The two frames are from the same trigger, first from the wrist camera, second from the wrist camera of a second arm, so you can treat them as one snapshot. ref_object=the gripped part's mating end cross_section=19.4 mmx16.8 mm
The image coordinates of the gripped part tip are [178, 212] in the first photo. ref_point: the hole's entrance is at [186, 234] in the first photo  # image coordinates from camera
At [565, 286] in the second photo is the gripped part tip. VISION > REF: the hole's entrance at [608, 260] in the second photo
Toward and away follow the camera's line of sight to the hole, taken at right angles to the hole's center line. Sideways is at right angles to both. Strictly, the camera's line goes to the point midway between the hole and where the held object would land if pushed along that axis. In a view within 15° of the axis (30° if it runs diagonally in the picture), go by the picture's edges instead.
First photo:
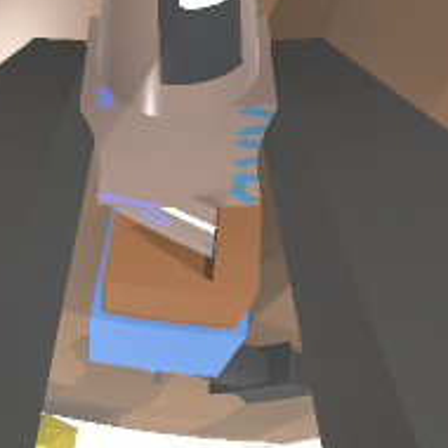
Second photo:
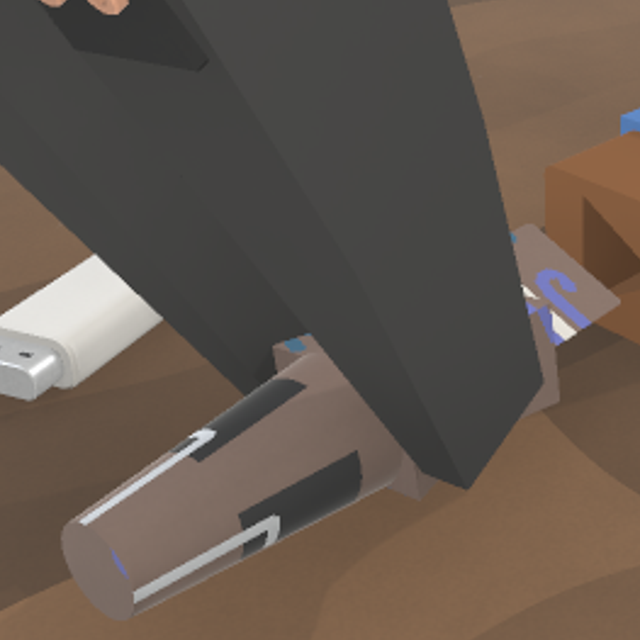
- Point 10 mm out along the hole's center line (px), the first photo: [193, 213]
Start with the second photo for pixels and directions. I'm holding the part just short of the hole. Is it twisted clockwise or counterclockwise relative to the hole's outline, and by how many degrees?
Counterclockwise, 5.9 degrees.
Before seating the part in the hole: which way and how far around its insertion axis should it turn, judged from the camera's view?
clockwise 5.9°
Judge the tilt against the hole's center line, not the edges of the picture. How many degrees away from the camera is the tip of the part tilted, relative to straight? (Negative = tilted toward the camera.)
5.4°
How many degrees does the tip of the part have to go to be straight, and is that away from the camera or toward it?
5.4°, toward the camera
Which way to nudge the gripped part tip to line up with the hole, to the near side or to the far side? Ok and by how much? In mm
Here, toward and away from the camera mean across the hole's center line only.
Far side, 3.3 mm
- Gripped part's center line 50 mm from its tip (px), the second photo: [317, 437]
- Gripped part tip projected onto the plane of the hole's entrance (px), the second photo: [621, 257]
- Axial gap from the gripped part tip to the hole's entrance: 12.8 mm
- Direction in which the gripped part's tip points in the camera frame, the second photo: [0.60, -0.31, 0.74]
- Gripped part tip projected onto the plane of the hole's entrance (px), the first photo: [171, 240]
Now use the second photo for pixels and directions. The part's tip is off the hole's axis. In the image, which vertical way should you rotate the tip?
Down
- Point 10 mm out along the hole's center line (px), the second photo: [565, 283]
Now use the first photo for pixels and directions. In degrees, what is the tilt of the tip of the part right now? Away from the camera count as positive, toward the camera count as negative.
+1.8°
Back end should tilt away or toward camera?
away
